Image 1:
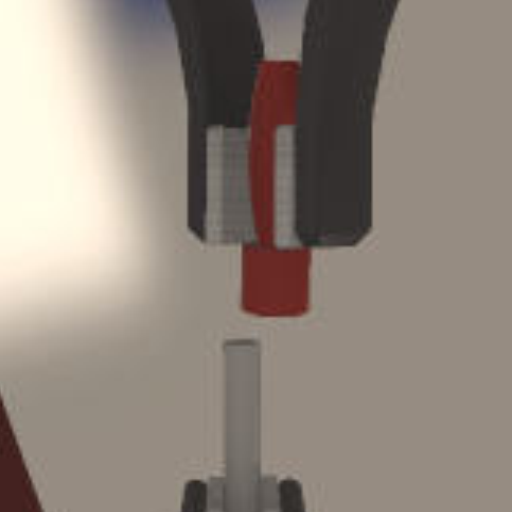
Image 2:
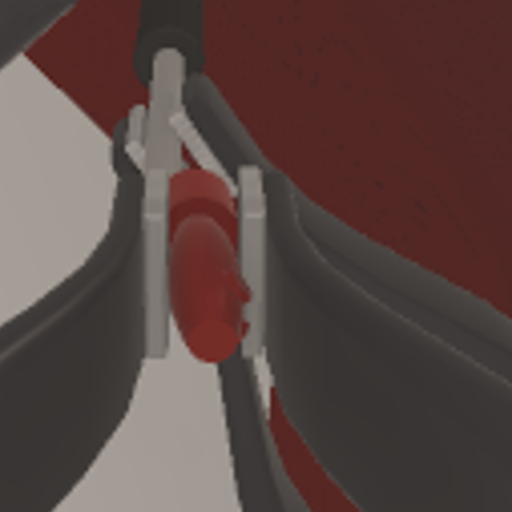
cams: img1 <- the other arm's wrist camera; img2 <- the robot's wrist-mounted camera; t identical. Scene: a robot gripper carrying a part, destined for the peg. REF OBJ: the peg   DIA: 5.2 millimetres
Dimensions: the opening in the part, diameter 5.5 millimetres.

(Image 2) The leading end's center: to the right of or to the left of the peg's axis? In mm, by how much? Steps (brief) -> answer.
Leading end at (194, 202), peg at (160, 200)
Gap along the axis ≈ 4.7 mm
Pushed straight on, it lands at (194, 188)
Its miss has a component of 33.7 px to the right
Scale that way ≈ 7.75 px/mm
Offset = 33.7 / 7.75 = 4.3 mm
=> 4.3 mm right
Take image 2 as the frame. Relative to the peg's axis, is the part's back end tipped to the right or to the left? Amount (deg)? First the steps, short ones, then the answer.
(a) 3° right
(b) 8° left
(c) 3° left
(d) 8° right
Leading end at (194, 202)
30 mm back along its center line: (209, 322)
If it were straight, that would be at (194, 314)
The difference has a component of 16.1 px to the right
At about 9.64 px/mm, that's 16.1 / 9.64 = 1.7 mm
Its back end leans asin(1.7 / 30) = 3° that way, so its leading end points to the left
=> a
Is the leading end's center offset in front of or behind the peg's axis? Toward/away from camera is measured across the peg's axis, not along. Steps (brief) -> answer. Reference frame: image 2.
Image 2: leading end at (194, 202), peg at (160, 200)
Image 1: leading end at (275, 310), peg at (241, 342)
Let g be the gap along the axis, d the offset away from image 2's camera, and s the offset to the right in image 2
s ≈ 4.3 mm
In image 2 it looks 0.0 mm out along the axis: 0.39 g + 0.92 d - 0.03 s = 0.0
In image 1 it looks 4.4 mm out along the axis: 0.98 g - 0.15 d - 0.11 s = 4.4
Solving: g = 4.7 mm, d = -1.8 mm
=> in front
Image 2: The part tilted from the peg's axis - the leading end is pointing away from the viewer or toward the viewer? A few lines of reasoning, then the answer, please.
If it were straight, the part would be seen about 23° from end-on
It's seen about 25° from end-on
Its back end leans 25 - 23 = 2° away from the viewer, so its leading end points toward the viewer
=> toward
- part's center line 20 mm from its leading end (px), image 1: (278, 164)
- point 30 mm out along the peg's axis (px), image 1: (239, 125)
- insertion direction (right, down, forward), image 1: [0.02, 0.98, 0.19]
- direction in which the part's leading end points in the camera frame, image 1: [-0.01, 0.97, 0.24]
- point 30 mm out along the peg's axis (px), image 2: (153, 308)
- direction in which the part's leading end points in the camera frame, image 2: [-0.01, -0.30, 0.95]
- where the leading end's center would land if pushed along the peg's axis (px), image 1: (275, 343)
